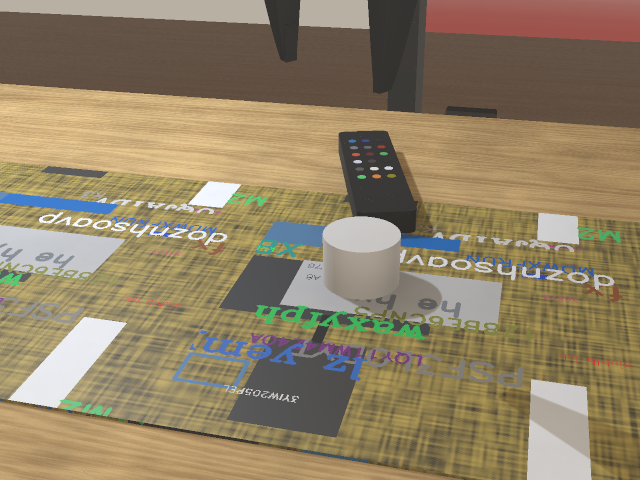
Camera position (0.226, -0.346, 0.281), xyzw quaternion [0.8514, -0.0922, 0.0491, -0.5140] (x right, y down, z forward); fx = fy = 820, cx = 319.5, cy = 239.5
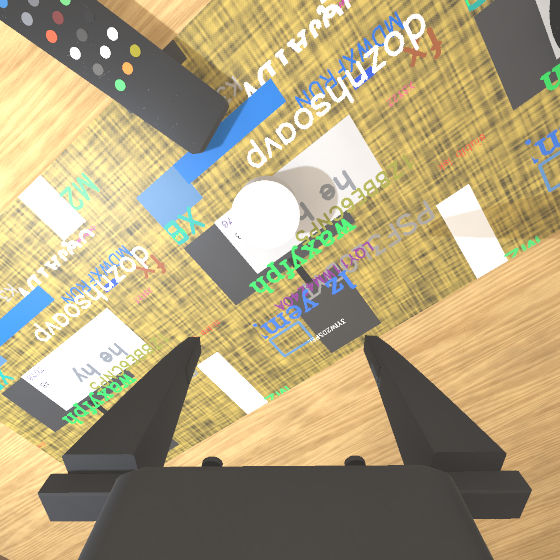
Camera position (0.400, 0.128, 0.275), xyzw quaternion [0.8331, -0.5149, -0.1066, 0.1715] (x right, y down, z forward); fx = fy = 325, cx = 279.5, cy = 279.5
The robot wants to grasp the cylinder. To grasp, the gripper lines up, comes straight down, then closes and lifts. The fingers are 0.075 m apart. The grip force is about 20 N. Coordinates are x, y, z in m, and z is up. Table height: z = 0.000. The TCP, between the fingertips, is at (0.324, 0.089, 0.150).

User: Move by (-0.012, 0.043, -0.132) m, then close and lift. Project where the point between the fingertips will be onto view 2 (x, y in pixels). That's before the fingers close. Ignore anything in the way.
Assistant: (228, 242)

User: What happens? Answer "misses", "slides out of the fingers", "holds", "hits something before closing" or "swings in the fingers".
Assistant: hits something before closing
